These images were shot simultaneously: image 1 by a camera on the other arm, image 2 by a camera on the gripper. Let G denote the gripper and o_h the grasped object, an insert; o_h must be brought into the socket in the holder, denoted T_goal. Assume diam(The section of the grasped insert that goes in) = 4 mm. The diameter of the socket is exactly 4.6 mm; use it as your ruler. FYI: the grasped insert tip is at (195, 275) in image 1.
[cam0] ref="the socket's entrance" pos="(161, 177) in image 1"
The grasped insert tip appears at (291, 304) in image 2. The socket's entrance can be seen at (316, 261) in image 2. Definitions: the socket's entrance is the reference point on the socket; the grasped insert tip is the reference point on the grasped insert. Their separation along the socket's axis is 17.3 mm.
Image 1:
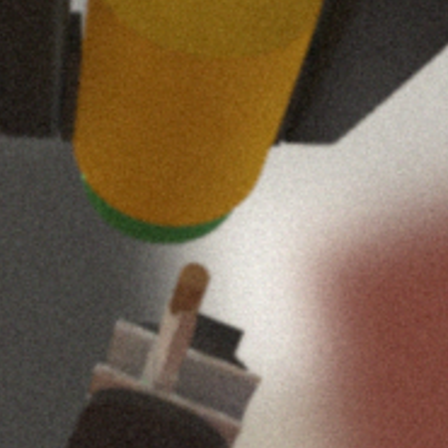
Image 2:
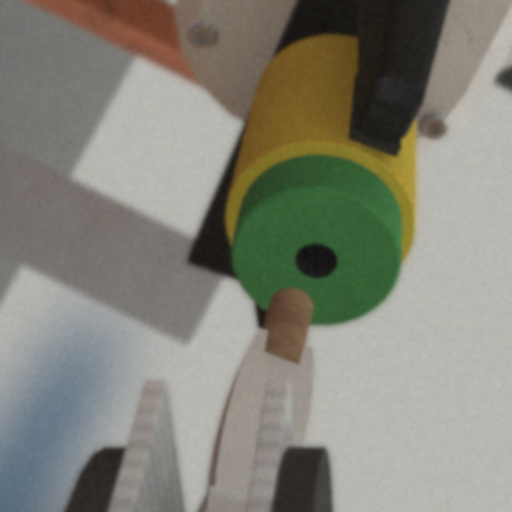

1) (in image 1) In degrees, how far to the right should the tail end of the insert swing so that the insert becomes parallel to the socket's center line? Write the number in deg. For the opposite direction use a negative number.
0

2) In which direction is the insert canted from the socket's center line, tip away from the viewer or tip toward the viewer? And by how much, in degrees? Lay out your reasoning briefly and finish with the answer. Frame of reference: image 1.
Tip at (195, 275)
30 mm back along its center line: (160, 374)
If it were straight, that would be at (164, 365)
The difference has a component of 9.3 px toward the viewer
At about 5.94 px/mm, that's 9.3 / 5.94 = 1.6 mm
Its tail end leans asin(1.6 / 30) = 3° that way, so its tip points away from the viewer
So: Away, 3°

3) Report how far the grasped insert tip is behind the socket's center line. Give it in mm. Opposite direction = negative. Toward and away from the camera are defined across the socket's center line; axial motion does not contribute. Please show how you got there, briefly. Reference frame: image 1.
Image 1: tip at (195, 275), socket at (161, 177)
Image 2: tip at (291, 304), socket at (316, 261)
Let g be the gap along the axis, d the offset away from image 1's camera, and s the offset to the right in image 1
s ≈ 7.2 mm
In image 1 it looks 11.3 mm out along the axis: 0.56 g - 0.83 d + 0.04 s = 11.3
In image 2 it looks -1.7 mm across the axis (right is positive): 1.0 d - 0.02 s = -1.7
Solving: g = 17.4 mm, d = -1.6 mm
So: -1.6
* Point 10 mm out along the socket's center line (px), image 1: (151, 221)
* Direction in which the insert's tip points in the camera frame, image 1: [0.08, -0.62, -0.78]
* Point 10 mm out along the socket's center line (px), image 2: (308, 318)
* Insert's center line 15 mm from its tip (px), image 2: (265, 416)
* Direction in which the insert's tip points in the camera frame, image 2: [0.05, -0.51, 0.86]
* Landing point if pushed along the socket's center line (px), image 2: (306, 203)
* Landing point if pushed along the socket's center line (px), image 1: (218, 205)

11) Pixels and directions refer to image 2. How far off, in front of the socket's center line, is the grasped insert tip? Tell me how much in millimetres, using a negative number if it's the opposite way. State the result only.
+7.1

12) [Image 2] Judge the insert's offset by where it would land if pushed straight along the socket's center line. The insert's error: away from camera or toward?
Toward the camera.
